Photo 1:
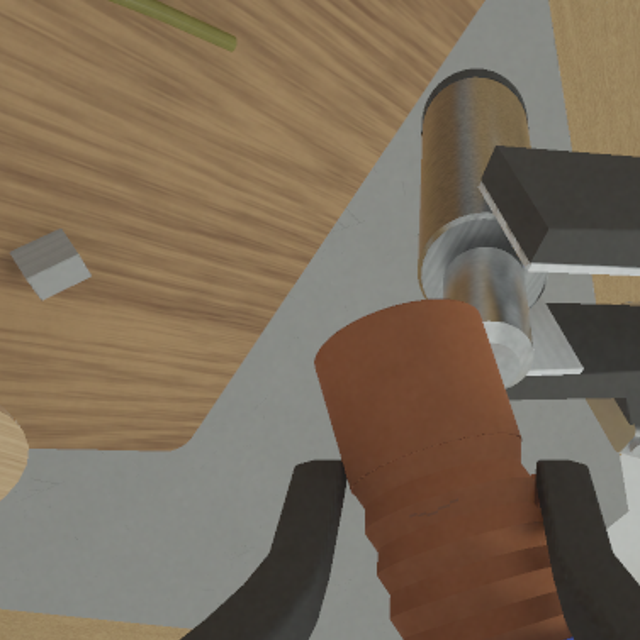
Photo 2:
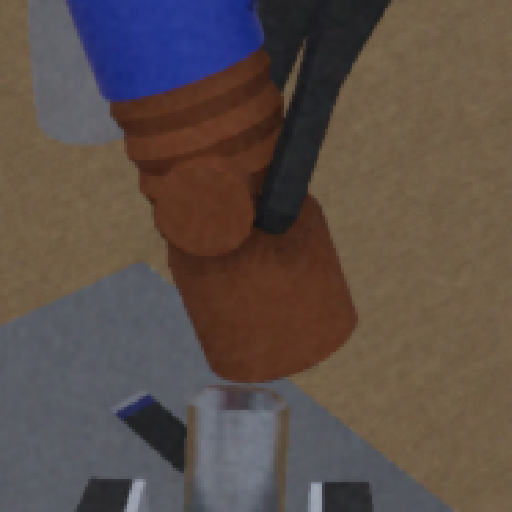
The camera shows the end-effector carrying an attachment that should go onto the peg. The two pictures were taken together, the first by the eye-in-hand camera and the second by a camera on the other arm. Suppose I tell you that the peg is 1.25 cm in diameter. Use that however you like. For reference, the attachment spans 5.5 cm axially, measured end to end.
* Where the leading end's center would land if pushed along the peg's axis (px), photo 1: [399, 313]
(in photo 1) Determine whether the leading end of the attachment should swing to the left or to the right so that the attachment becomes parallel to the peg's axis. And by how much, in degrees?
17° right
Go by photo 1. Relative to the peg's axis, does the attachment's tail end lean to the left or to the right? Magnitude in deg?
17° right
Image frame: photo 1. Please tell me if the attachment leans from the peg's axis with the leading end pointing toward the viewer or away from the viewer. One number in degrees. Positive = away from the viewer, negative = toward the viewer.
-29
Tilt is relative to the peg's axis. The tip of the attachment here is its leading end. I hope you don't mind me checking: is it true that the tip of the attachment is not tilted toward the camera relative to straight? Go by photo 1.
No
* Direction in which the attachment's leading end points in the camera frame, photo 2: [0.29, 0.87, 0.40]
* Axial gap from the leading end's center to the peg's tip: 0.006 m
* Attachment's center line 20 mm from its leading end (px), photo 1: [445, 495]
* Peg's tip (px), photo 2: [239, 388]
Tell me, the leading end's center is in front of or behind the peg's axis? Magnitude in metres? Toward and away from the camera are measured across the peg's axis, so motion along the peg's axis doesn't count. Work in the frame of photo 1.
0.009 m in front
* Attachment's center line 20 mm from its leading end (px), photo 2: [234, 208]
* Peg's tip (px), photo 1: [488, 367]
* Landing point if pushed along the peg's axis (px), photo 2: [280, 382]
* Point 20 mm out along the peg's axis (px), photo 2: [248, 225]
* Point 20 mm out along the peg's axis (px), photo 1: [495, 477]
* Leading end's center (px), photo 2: [283, 339]
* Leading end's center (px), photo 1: [397, 342]
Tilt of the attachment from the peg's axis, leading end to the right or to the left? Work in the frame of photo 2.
Right
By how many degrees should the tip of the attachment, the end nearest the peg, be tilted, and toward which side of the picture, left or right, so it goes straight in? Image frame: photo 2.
21° to the left
